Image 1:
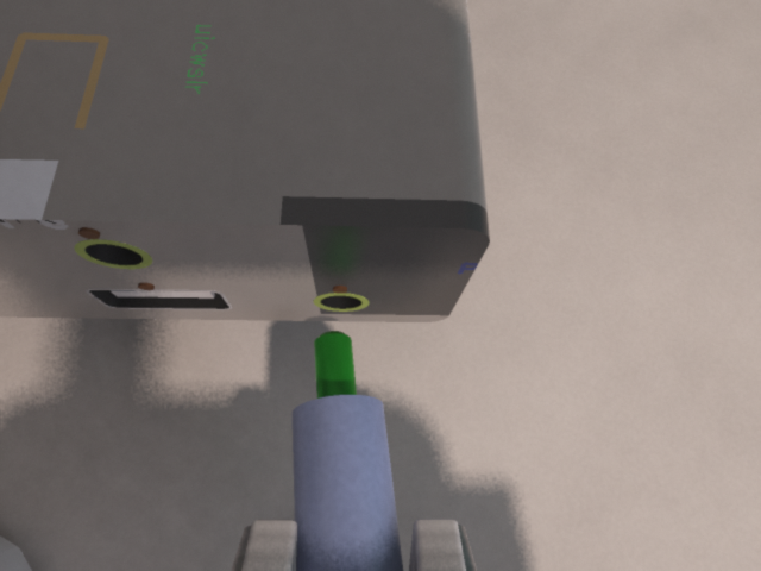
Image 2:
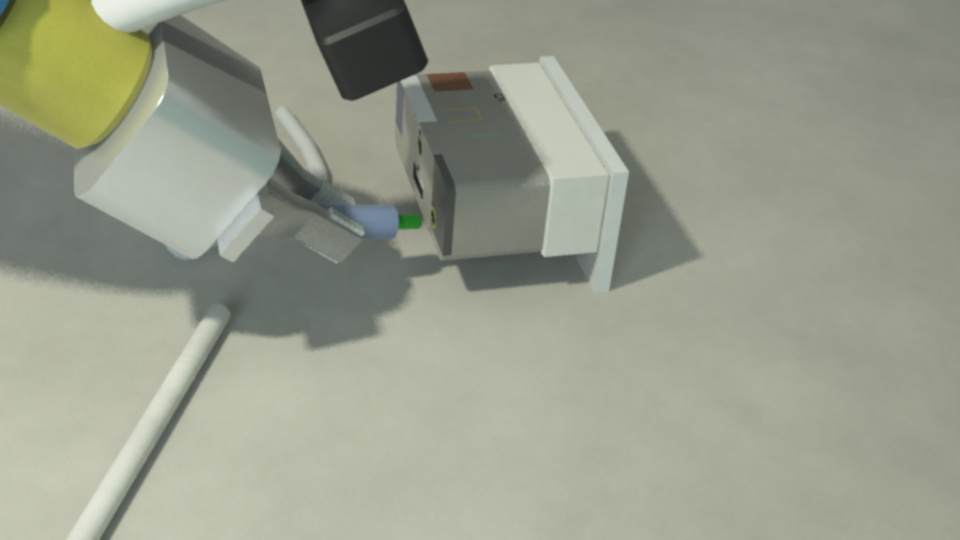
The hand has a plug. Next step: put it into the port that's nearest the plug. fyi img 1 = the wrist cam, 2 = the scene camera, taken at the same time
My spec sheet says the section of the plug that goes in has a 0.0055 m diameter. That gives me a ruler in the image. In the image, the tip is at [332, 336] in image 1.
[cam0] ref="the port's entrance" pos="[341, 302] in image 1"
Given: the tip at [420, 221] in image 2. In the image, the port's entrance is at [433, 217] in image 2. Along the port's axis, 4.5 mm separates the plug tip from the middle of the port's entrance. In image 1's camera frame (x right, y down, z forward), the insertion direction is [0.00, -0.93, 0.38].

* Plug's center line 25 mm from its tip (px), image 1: [346, 524]
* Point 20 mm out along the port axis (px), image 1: [336, 446]
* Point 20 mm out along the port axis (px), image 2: [379, 222]
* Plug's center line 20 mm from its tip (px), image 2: [369, 222]
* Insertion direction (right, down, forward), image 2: [0.96, -0.09, 0.25]
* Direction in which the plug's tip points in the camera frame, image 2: [0.91, -0.03, 0.42]
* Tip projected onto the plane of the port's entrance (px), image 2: [432, 220]
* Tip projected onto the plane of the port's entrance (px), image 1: [333, 307]

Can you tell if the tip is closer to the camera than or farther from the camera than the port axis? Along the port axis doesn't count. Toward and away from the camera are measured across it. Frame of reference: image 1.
Farther

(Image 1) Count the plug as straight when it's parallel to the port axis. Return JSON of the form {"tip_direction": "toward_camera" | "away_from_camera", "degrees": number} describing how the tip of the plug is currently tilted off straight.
{"tip_direction": "away_from_camera", "degrees": 10}

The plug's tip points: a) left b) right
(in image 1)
a
